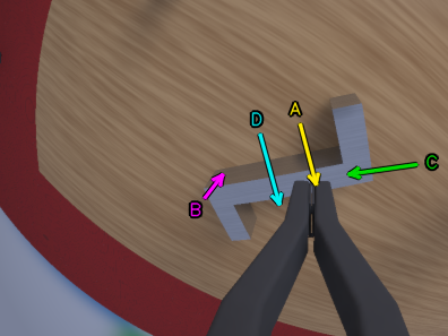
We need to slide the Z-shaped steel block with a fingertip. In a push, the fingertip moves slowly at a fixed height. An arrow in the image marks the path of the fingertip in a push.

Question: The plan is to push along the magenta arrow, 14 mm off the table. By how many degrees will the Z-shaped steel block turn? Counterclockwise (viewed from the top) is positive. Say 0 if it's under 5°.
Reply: -11
